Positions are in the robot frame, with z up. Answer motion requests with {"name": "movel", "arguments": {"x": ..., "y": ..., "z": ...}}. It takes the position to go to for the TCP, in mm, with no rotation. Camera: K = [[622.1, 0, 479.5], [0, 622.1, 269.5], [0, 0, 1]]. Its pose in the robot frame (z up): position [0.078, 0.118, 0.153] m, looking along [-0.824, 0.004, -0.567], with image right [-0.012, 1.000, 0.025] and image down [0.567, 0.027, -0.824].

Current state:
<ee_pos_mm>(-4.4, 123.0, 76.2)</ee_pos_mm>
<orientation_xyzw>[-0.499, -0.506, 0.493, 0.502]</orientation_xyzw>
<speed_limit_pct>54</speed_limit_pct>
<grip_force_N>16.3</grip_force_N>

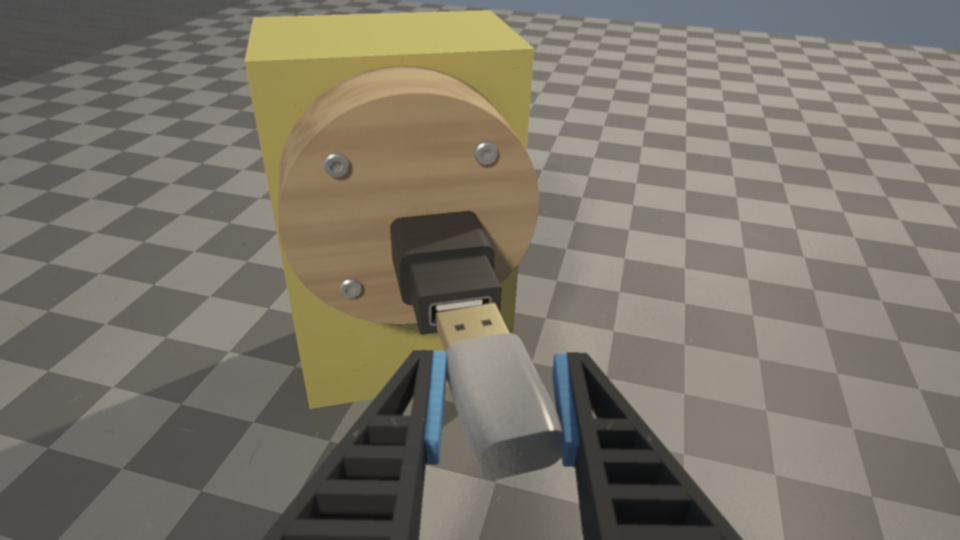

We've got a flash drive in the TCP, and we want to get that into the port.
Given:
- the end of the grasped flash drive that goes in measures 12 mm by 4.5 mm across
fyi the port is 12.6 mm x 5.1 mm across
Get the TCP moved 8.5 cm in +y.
{"name": "movel", "arguments": {"x": -4.4, "y": 208.0, "z": 76.2}}
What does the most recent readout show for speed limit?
54%
